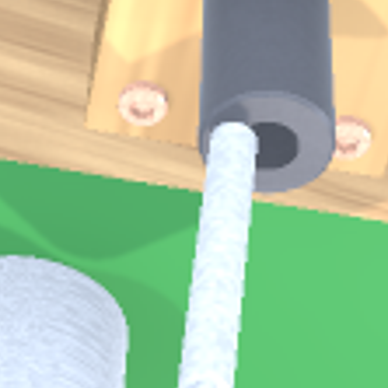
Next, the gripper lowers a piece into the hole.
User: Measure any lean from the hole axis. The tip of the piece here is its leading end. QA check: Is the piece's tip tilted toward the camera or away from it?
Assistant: The tip is tilted 3.3° away from the camera.
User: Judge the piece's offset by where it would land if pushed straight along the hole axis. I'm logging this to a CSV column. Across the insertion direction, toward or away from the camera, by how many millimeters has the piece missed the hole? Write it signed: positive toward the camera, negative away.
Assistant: 2
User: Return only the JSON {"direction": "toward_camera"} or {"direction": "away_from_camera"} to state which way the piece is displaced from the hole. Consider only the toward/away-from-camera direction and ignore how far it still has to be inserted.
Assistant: {"direction": "toward_camera"}
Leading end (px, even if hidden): (234, 137)
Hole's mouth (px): (267, 146)
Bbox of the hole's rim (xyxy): [234, 122, 299, 170]
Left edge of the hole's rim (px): (234, 146)
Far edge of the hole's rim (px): (266, 170)
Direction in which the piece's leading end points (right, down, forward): [0.07, -0.63, 0.77]
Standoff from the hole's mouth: 2 mm
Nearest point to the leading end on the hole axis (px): (267, 159)
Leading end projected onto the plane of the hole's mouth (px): (234, 124)
